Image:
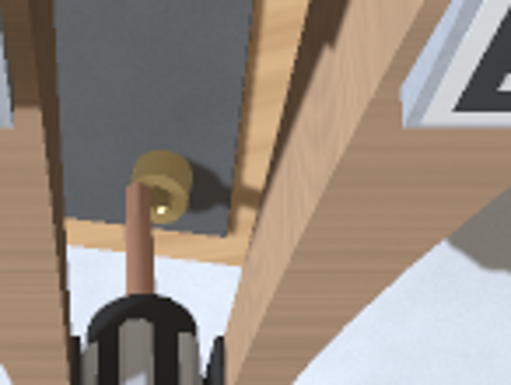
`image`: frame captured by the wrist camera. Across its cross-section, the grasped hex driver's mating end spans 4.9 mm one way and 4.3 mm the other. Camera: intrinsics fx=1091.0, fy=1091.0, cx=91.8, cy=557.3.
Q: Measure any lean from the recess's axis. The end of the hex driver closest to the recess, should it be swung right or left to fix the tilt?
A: It should be swung right.
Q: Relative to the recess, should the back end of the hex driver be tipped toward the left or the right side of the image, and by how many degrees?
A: Toward the left side, 10 degrees
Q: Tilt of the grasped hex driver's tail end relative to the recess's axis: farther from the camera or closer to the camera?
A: Closer
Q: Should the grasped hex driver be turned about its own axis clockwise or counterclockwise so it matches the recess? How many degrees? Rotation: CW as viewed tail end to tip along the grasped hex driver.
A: Can't tell exactly from this view: somewhere between 21° clockwise and 18° counterclockwise. A closer look or another angle would help.
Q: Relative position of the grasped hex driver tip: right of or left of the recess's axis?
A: Left
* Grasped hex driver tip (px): (137, 191)
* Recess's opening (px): (157, 199)
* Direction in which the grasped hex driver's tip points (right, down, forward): [0.01, -0.81, 0.59]
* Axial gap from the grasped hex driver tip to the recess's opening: 1 mm
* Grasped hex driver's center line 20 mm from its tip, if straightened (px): (118, 268)
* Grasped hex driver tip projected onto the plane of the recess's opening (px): (138, 190)
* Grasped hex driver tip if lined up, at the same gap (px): (156, 201)
